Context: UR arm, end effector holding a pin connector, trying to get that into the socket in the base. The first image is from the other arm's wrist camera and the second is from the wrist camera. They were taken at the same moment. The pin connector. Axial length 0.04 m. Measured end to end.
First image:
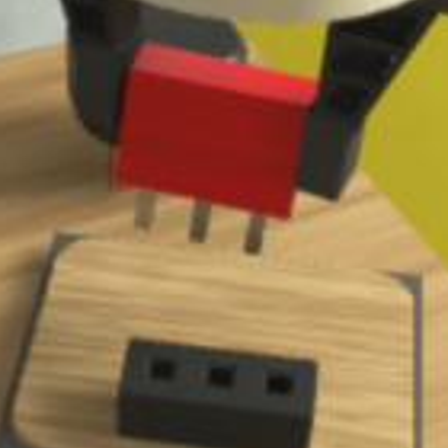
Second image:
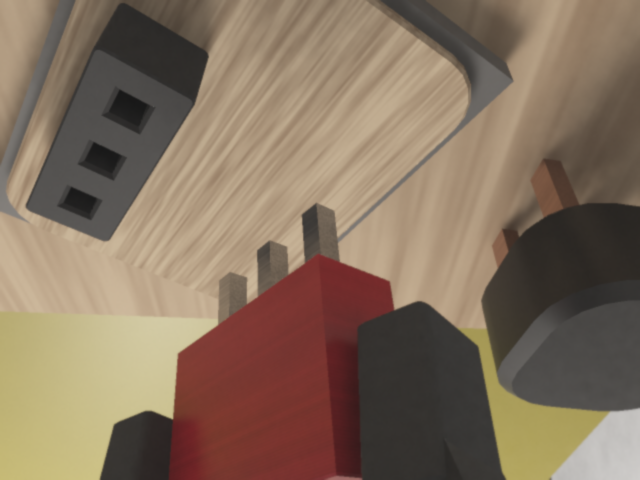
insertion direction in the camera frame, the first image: [-0.05, 0.74, 0.67]
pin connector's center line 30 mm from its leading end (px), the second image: [277, 432]
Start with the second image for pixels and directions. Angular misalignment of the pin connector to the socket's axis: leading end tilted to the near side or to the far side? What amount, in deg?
near side, 6.8°
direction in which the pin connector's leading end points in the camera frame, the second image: [-0.07, -0.83, 0.55]
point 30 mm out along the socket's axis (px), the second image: [37, 307]
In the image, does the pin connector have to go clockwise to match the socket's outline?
No.
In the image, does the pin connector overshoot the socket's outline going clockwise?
Yes.
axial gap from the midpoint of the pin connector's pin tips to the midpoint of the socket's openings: 10.5 mm
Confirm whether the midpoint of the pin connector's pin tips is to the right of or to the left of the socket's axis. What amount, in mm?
right, 30.2 mm
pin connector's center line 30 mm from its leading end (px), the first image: [219, 115]
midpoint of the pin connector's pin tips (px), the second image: [272, 248]
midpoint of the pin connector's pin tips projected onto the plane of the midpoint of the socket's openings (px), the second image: [276, 204]
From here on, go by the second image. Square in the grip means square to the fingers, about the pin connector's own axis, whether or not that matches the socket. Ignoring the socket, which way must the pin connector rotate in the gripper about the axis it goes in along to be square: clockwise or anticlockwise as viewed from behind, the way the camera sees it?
clockwise
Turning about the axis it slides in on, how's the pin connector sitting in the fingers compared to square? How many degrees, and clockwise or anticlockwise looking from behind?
11.3 degrees anticlockwise
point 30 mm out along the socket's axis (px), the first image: [229, 268]
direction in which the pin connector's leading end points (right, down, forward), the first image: [-0.14, 0.83, 0.55]
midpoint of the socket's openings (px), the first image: [219, 375]
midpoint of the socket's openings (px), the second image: [102, 160]
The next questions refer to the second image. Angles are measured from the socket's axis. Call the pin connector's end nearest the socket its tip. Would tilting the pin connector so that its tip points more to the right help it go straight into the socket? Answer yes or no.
yes
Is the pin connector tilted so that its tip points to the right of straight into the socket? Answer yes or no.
no
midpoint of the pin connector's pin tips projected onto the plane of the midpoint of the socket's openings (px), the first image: [195, 273]
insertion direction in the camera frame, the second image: [0.02, -0.73, 0.68]
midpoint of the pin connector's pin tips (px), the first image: [197, 237]
